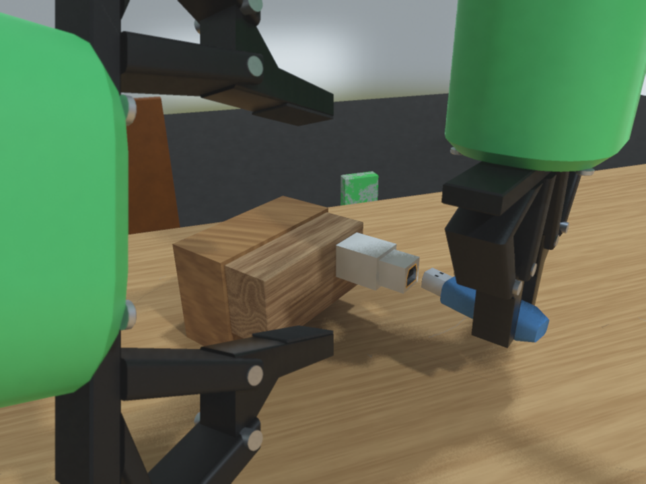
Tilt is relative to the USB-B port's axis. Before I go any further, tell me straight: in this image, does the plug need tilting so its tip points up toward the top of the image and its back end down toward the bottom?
No
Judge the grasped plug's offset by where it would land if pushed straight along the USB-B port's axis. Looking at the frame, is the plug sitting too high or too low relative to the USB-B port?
Too high
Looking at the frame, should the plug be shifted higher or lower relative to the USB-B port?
Lower
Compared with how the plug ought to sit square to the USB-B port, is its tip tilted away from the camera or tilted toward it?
Away from the camera
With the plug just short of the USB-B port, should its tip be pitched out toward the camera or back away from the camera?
Out toward the camera
